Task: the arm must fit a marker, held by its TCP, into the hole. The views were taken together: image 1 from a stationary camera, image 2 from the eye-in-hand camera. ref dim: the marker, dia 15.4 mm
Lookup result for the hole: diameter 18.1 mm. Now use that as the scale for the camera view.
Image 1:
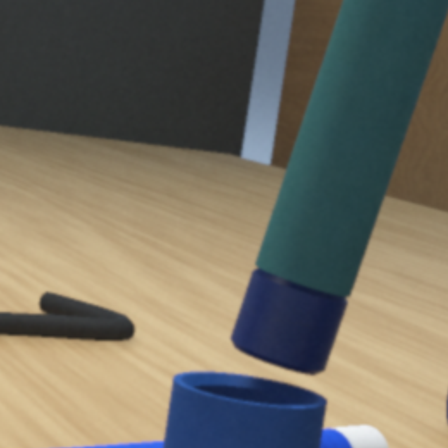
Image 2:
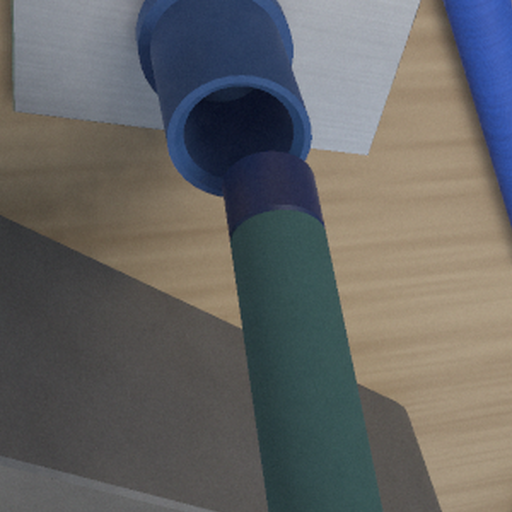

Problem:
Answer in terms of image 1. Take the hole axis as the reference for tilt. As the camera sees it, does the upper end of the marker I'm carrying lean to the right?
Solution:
Yes

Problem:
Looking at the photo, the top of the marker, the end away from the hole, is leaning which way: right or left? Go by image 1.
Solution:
right

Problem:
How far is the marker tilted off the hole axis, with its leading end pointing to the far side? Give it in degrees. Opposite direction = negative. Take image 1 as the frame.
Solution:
-1

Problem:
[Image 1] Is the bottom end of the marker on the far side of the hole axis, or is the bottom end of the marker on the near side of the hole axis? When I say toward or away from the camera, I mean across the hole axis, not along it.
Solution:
Far side

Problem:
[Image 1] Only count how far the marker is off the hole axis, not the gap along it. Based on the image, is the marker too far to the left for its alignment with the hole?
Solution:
No

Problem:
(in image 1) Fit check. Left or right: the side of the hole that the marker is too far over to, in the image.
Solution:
Right
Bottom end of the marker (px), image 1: x=275, y=360
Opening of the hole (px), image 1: x=250, y=389
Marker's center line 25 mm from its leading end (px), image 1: x=327, y=206
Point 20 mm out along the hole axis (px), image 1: x=269, y=259
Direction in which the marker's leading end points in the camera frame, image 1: [-0.31, 0.94, 0.11]
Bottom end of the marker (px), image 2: x=268, y=180
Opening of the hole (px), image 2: x=241, y=140
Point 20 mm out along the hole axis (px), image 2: x=262, y=221
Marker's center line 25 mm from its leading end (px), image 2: x=289, y=303
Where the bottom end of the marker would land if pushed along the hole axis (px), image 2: x=264, y=165
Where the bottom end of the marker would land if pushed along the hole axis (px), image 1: x=271, y=386

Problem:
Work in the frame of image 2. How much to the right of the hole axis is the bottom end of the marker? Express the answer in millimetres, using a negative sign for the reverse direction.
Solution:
2.6
